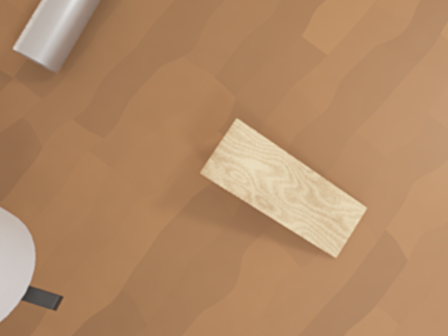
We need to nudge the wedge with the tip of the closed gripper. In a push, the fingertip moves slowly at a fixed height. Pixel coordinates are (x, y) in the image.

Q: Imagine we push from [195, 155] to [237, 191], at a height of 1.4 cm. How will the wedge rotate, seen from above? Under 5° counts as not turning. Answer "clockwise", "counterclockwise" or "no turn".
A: counterclockwise
